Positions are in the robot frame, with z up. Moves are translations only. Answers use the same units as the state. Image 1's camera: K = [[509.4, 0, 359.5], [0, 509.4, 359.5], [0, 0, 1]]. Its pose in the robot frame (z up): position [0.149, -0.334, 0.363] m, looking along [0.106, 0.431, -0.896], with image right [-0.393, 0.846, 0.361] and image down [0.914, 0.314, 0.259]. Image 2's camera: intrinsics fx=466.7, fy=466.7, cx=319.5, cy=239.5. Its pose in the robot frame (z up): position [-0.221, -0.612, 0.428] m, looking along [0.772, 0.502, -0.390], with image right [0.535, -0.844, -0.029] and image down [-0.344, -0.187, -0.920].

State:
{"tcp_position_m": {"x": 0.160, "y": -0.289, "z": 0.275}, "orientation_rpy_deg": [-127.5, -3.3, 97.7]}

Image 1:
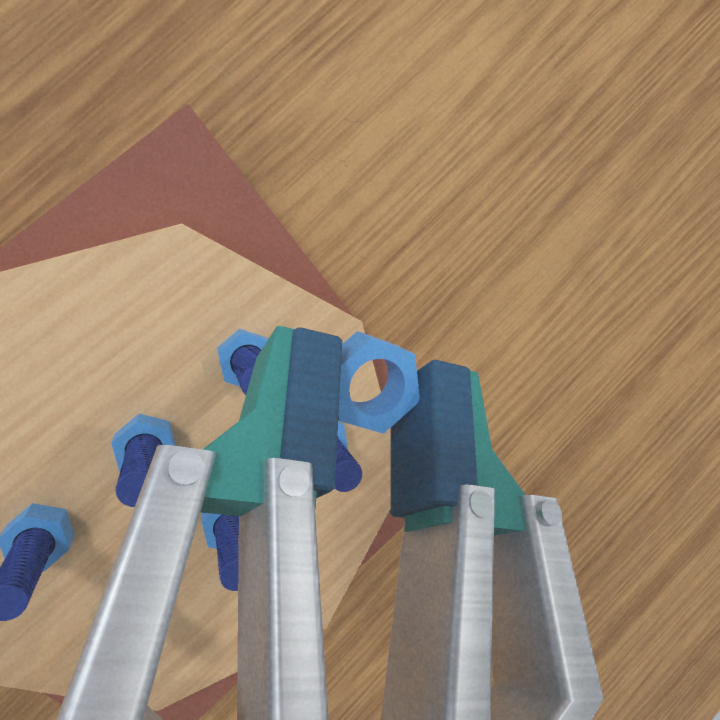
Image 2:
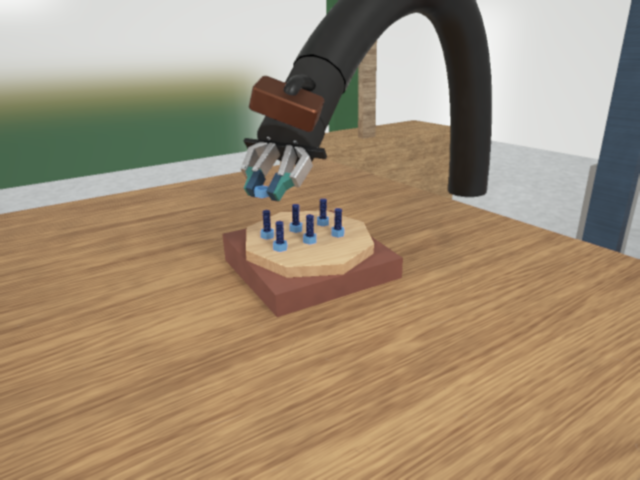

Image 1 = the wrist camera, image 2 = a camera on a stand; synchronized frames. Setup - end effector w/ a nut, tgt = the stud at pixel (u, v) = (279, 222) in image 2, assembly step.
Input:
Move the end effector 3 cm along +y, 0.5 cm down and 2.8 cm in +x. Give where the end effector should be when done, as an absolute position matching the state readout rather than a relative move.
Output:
{"x": 0.188, "y": -0.259, "z": 0.270}
